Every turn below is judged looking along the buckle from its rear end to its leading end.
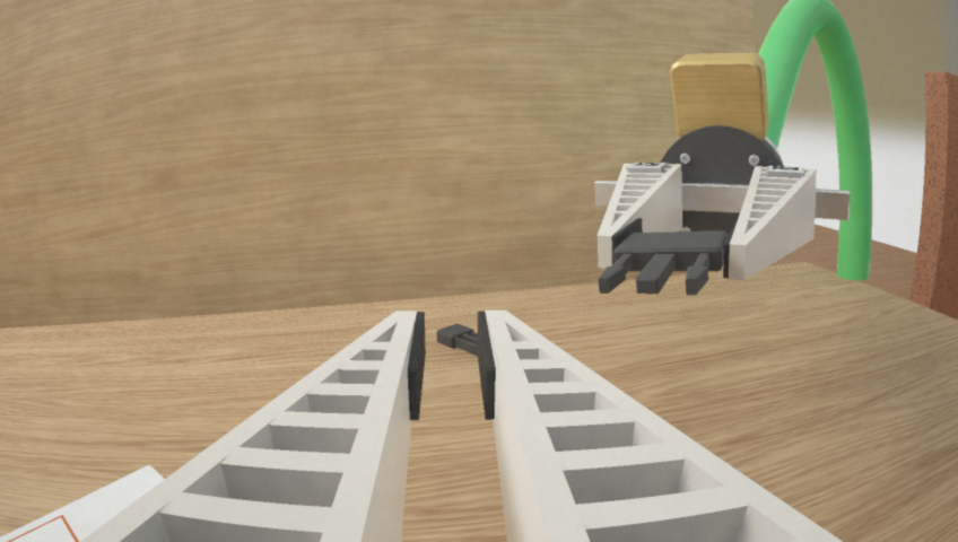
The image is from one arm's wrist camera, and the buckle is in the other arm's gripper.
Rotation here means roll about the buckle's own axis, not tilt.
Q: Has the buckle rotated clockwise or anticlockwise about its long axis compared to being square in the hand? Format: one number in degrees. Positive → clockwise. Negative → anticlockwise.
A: 4

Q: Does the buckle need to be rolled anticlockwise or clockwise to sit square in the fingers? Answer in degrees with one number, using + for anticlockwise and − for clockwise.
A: 4
